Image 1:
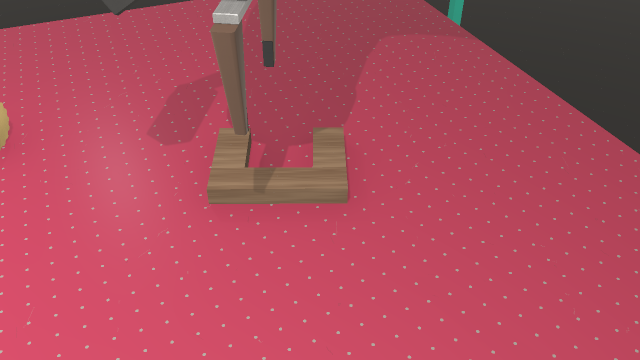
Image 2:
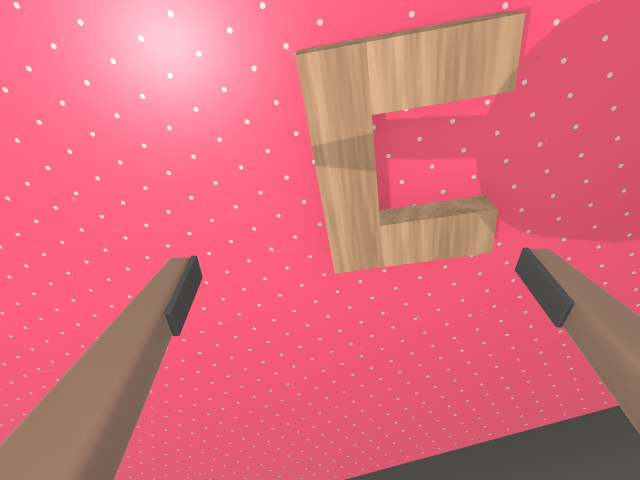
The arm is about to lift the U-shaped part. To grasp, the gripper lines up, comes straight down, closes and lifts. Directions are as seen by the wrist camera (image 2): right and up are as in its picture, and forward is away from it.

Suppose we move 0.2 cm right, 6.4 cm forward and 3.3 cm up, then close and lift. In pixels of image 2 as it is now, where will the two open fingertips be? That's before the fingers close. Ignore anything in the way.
(252, 181) and (442, 176)

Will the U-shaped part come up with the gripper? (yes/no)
no

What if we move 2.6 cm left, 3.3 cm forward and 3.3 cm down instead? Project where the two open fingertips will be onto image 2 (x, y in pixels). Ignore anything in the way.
(157, 350) and (393, 344)

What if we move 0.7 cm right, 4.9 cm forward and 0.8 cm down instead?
(257, 277) and (467, 272)

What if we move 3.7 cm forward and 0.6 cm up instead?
(234, 241) and (462, 235)
